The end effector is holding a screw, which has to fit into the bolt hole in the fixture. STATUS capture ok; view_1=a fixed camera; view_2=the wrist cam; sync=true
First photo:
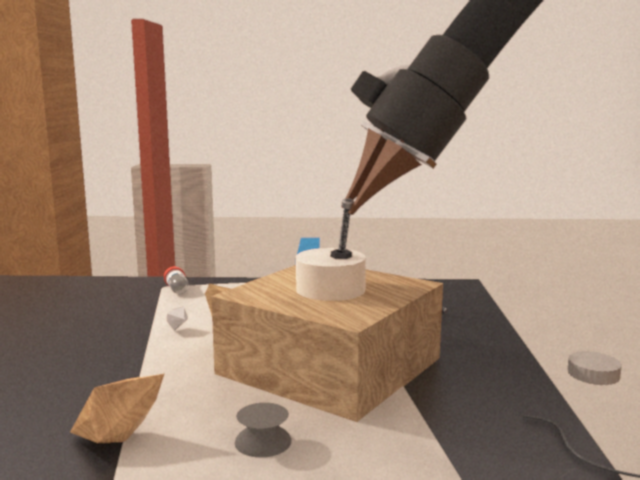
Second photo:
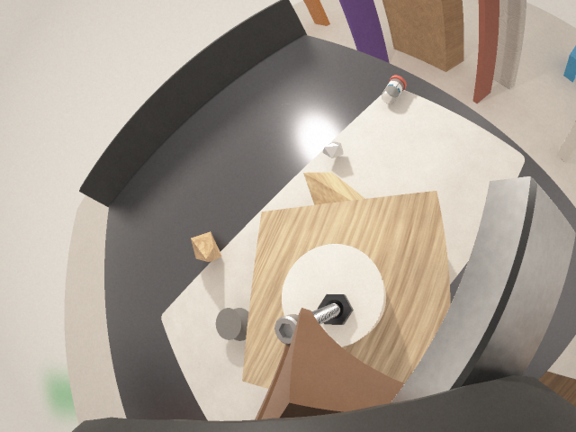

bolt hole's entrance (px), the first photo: [341, 251]
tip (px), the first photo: [341, 249]
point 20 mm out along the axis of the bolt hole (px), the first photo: [341, 231]
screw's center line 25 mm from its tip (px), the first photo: [345, 226]
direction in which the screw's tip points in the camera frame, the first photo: [-0.10, 0.89, 0.43]
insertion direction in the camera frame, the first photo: [0.00, 0.97, 0.23]
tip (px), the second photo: [334, 309]
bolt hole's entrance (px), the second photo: [333, 309]
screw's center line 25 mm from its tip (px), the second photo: [315, 318]
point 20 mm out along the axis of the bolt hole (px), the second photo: [324, 308]
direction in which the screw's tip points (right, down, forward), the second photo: [0.54, 0.18, 0.82]
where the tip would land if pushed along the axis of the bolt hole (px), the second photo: [334, 309]
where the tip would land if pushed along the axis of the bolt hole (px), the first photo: [341, 251]
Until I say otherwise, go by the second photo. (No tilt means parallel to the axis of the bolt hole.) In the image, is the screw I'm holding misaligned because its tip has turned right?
Yes
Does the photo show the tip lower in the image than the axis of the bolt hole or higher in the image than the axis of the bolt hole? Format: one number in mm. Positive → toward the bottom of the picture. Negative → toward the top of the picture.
0.4
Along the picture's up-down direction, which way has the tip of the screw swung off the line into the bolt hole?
Upward
